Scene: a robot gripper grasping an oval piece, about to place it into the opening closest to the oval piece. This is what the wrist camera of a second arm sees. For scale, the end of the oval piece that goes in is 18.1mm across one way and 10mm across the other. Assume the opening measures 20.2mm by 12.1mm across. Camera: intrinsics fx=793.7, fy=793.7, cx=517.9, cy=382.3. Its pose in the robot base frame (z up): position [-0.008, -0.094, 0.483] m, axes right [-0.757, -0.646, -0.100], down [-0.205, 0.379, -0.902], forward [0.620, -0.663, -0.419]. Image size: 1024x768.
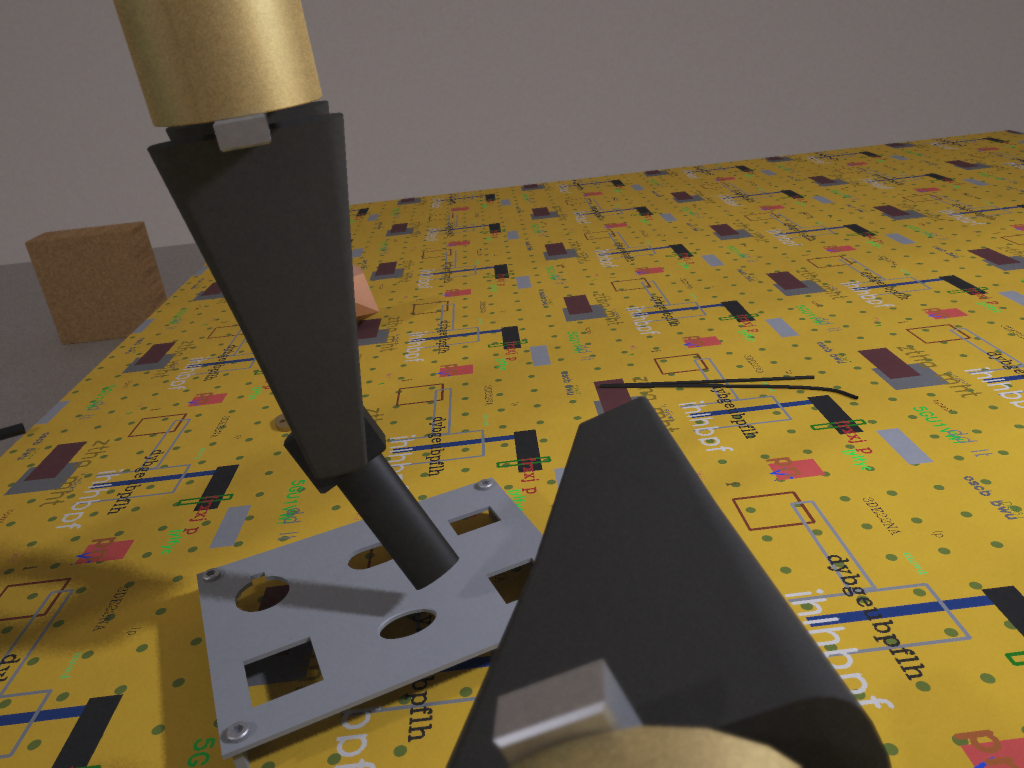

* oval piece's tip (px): (437, 573)
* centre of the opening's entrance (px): (407, 622)
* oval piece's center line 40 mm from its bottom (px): (368, 481)
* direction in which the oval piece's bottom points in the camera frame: [0.56, 0.81, 0.16]
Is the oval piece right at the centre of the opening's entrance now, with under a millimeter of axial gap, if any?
no
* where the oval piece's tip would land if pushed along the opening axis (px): (443, 608)
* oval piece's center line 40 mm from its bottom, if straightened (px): (420, 473)
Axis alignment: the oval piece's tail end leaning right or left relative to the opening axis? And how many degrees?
left, 25°
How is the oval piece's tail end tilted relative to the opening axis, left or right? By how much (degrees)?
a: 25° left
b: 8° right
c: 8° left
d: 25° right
a
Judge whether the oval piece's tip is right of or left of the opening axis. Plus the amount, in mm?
right, 13.3 mm
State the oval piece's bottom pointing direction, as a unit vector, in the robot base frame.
[-0.49, -0.16, -0.86]
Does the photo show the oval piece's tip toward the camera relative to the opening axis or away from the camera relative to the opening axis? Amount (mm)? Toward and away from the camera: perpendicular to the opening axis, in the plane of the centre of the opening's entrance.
away, 2.9 mm
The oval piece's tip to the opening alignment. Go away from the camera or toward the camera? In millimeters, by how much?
toward, 2.9 mm
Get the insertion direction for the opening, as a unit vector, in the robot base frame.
[0.00, 0.00, -1.00]
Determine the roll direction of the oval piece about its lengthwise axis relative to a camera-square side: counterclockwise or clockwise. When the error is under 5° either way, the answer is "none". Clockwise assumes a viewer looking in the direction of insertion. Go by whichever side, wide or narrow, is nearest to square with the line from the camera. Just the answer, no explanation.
clockwise
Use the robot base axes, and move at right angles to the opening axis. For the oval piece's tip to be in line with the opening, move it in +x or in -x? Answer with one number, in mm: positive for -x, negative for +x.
-5.5
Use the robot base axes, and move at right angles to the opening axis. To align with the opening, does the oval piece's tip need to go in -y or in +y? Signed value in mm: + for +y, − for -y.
+12.4
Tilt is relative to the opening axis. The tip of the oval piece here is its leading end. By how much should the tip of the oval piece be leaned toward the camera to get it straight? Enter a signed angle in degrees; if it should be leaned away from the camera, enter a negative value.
-19°
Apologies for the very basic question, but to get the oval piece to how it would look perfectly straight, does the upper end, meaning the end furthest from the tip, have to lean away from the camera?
No
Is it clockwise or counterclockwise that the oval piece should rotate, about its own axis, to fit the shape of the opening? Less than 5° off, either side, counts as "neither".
counterclockwise
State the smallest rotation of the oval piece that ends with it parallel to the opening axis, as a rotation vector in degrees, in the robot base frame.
[10, -30, 0]
